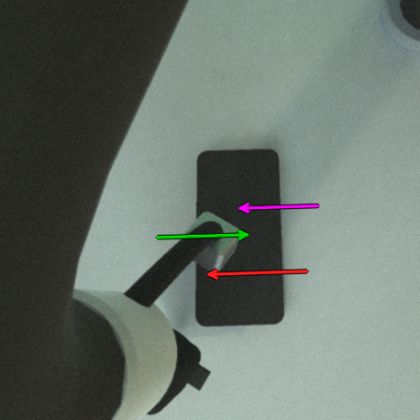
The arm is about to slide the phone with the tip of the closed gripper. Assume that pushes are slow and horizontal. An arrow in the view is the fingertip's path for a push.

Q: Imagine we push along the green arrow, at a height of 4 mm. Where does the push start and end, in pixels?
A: From (157, 237) to (246, 234)

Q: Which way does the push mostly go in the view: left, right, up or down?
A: right

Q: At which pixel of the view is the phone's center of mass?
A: (239, 234)

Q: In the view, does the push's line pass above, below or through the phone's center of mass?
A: Through it

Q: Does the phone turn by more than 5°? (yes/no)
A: no
